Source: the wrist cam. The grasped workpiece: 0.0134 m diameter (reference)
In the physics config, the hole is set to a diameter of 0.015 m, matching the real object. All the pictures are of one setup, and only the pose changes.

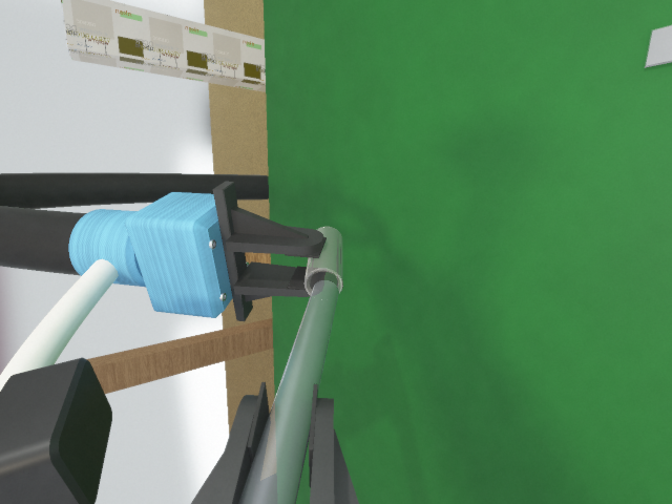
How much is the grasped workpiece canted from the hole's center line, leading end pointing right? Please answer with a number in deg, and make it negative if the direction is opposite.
6
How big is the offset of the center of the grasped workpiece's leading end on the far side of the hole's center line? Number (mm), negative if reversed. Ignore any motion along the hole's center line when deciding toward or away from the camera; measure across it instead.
2
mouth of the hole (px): (323, 285)
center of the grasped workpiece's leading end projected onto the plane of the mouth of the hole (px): (326, 288)
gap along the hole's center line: 2 mm

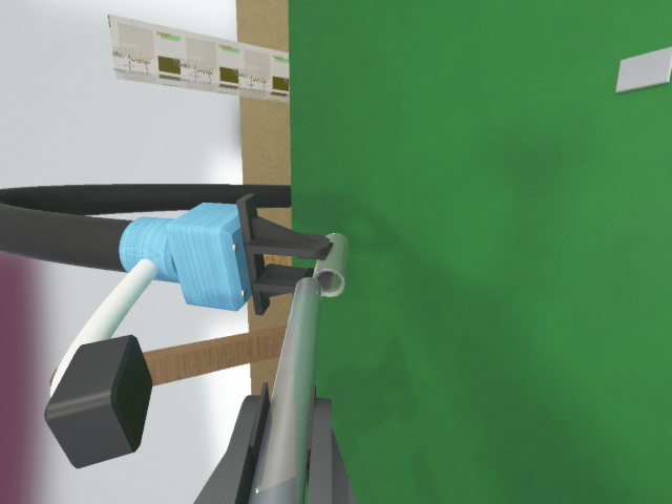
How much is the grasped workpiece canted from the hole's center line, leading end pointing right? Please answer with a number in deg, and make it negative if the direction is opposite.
-4
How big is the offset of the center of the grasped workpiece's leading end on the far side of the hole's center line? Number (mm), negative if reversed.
-11
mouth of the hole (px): (328, 283)
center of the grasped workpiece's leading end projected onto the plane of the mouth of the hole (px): (315, 264)
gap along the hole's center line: 24 mm

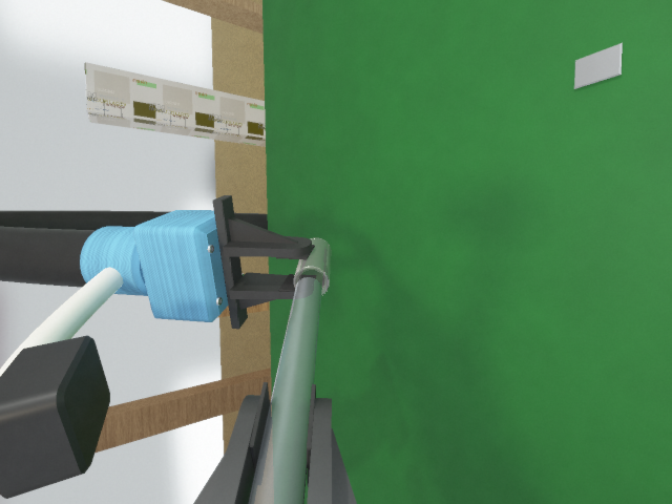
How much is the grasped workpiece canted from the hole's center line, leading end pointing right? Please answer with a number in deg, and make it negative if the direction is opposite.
-1
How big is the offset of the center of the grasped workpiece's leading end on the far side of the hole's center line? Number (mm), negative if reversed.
-5
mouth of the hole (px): (311, 283)
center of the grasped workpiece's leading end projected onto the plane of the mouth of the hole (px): (311, 275)
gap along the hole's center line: 15 mm

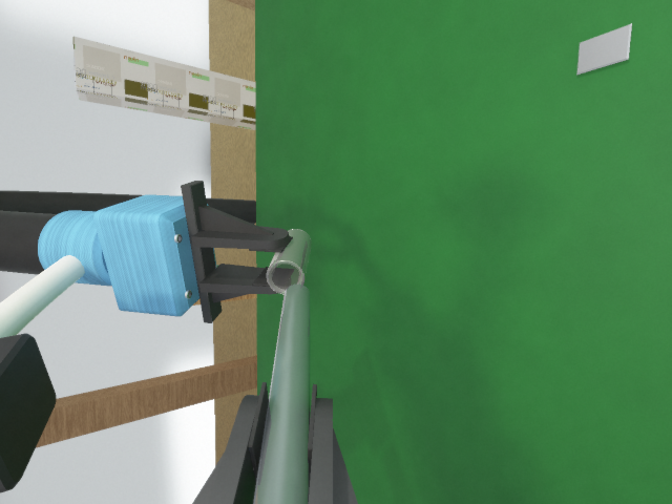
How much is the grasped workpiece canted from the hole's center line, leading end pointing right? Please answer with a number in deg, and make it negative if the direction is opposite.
-4
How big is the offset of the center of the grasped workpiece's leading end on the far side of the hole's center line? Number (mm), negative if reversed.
5
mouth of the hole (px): (285, 278)
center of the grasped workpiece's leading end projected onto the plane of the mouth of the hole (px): (298, 290)
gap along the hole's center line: 4 mm

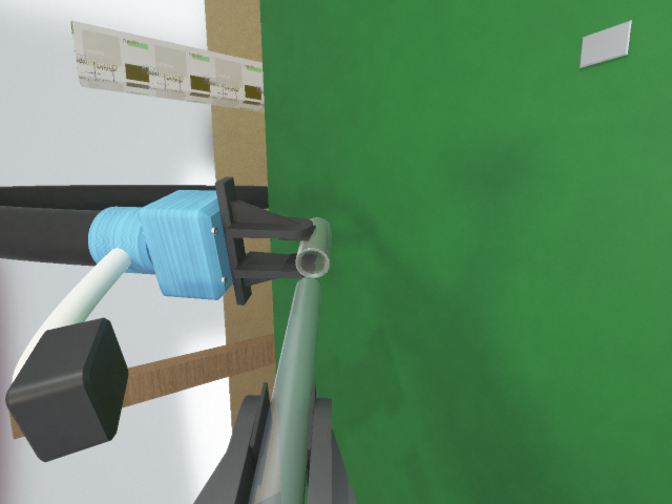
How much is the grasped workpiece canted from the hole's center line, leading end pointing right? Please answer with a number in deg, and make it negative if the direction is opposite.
0
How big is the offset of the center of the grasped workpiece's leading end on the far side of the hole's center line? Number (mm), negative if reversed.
0
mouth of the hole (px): (312, 263)
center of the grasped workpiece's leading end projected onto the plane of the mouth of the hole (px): (312, 263)
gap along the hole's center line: 25 mm
